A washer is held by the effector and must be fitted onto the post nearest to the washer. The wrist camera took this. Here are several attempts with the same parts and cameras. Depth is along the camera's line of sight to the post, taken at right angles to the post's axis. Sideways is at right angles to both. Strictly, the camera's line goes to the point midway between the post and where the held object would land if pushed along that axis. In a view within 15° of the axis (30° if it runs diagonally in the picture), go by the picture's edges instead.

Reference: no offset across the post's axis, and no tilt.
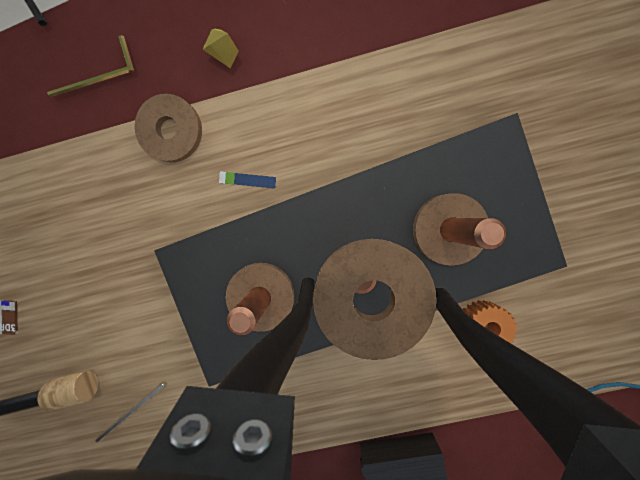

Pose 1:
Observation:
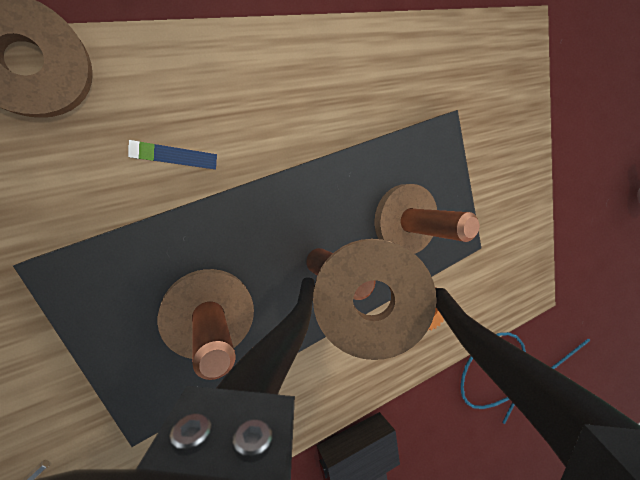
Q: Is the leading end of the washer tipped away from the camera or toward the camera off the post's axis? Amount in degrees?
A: 23.8° away
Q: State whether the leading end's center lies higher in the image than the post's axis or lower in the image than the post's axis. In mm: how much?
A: 2.3 mm lower

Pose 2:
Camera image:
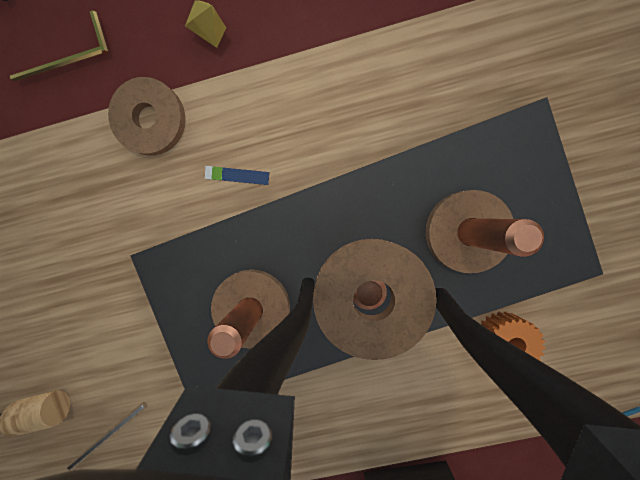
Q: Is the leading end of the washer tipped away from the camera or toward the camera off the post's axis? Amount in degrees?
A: 0.0°
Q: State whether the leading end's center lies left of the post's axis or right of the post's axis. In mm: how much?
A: 0.1 mm right

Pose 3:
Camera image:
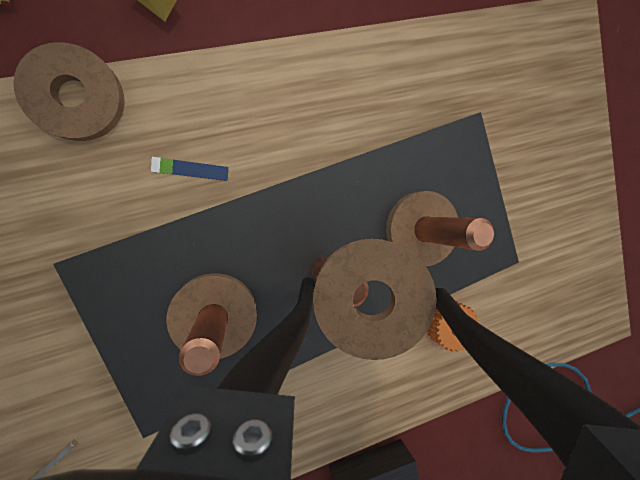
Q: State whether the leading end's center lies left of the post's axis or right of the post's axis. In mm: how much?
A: 4.3 mm right

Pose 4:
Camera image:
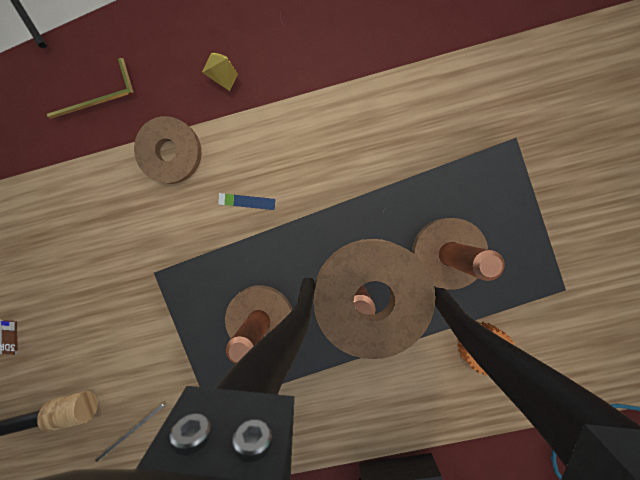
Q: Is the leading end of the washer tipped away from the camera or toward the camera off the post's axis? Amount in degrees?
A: 3.4° toward
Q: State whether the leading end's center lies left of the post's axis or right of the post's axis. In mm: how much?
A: 6.2 mm right

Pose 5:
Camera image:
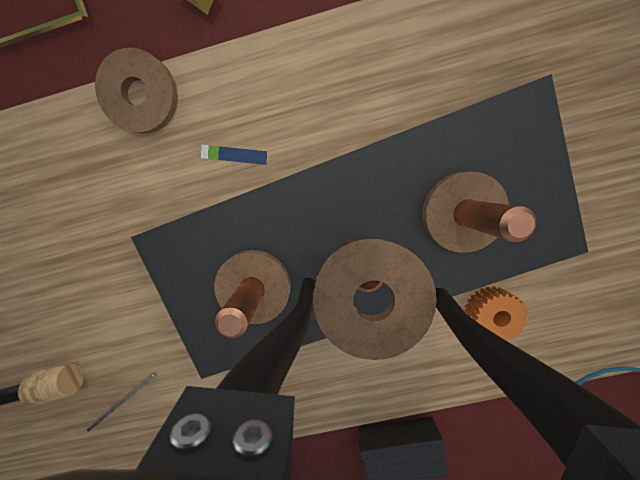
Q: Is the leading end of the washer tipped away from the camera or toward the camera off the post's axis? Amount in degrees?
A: 6.7° away
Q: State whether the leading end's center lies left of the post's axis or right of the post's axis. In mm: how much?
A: 2.1 mm left
